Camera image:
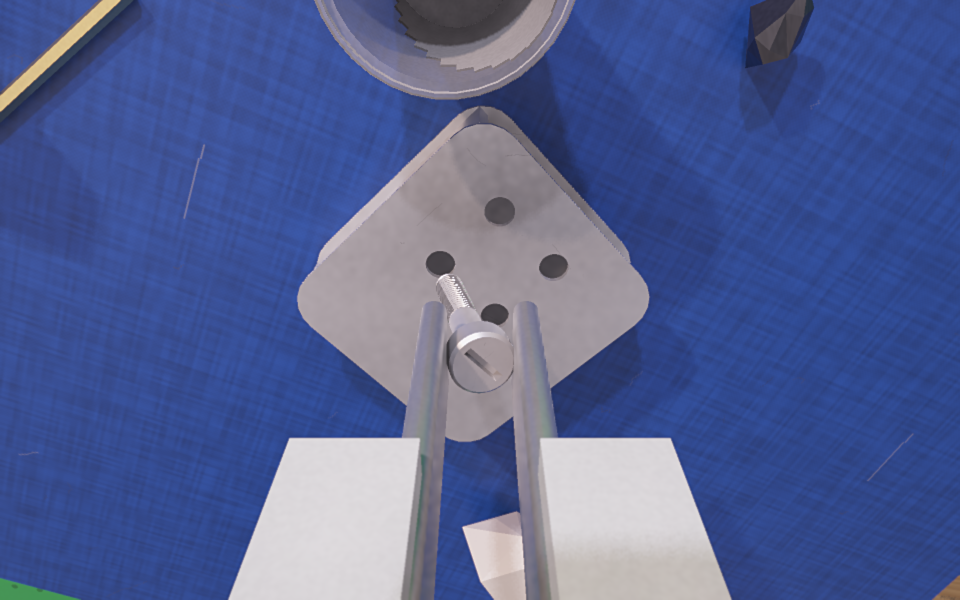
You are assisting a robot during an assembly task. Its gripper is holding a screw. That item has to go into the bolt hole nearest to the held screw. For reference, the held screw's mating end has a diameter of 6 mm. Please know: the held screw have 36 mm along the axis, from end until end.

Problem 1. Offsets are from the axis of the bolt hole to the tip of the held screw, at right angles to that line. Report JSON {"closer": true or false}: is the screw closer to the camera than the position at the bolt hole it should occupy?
{"closer": true}
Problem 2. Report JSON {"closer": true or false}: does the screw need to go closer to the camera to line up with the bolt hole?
{"closer": false}
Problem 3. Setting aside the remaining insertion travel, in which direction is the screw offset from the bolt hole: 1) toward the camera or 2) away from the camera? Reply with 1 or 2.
1
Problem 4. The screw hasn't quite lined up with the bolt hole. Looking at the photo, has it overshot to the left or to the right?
It has overshot to the right.
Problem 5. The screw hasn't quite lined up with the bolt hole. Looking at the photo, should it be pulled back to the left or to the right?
It should be pulled back to the left.
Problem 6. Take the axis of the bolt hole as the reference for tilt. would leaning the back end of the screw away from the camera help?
yes
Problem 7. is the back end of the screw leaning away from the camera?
no
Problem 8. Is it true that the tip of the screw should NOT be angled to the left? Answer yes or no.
yes
